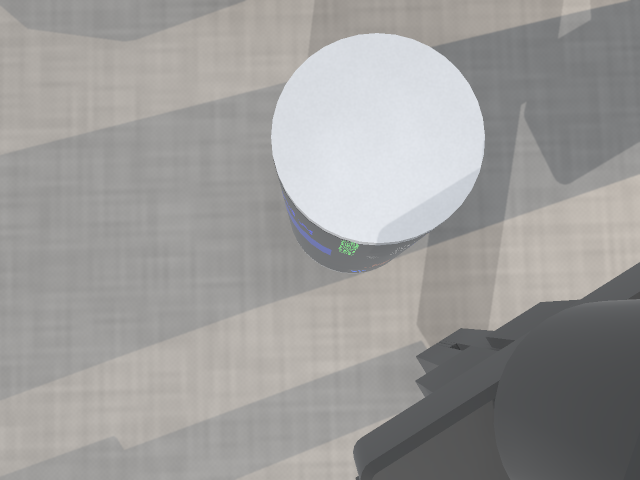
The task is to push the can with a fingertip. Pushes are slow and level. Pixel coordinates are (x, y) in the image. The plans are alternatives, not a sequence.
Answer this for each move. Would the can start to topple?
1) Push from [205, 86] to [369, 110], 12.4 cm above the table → Yes
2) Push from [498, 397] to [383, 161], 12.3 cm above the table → Yes
